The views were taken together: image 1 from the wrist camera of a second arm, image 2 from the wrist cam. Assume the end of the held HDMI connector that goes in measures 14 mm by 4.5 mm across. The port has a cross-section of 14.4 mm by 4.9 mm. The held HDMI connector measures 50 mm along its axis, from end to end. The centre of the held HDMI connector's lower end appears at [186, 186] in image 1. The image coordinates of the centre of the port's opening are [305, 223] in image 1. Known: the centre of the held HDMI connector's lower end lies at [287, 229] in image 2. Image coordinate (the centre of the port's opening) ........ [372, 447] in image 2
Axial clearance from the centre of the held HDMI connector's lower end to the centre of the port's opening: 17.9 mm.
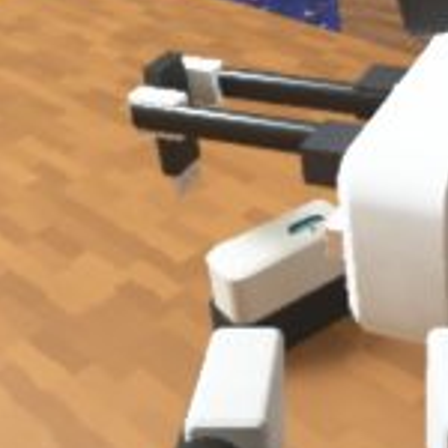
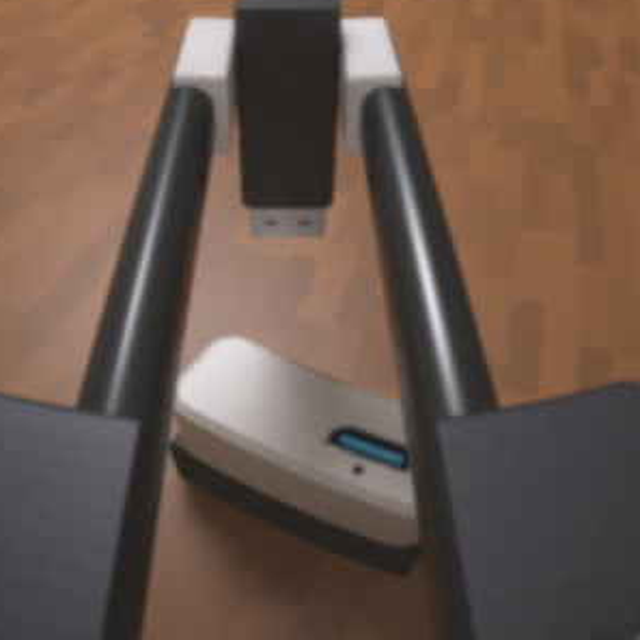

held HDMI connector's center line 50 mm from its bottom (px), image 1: [162, 62]
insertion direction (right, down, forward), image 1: [0.07, 0.89, 0.45]
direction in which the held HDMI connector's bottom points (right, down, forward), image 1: [0.07, 0.89, 0.45]
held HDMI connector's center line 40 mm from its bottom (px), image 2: [287, 56]
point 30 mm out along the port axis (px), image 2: [391, 363]
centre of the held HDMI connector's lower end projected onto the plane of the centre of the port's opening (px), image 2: [287, 285]
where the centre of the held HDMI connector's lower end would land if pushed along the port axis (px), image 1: [193, 226]
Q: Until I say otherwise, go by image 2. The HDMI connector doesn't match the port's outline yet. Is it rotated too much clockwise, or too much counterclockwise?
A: It's rotated too much counterclockwise.
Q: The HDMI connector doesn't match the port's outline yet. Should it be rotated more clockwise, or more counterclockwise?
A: It should be rotated more clockwise.
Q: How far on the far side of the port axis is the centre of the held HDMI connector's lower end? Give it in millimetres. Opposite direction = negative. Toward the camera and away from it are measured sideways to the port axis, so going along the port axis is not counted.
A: 37.9
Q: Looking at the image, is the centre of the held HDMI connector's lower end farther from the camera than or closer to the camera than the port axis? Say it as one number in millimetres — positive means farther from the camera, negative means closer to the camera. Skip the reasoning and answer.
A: 37.9
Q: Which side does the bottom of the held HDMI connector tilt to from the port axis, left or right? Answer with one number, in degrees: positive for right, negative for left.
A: 0
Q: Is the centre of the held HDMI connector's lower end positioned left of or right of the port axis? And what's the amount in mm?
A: left, 17.7 mm
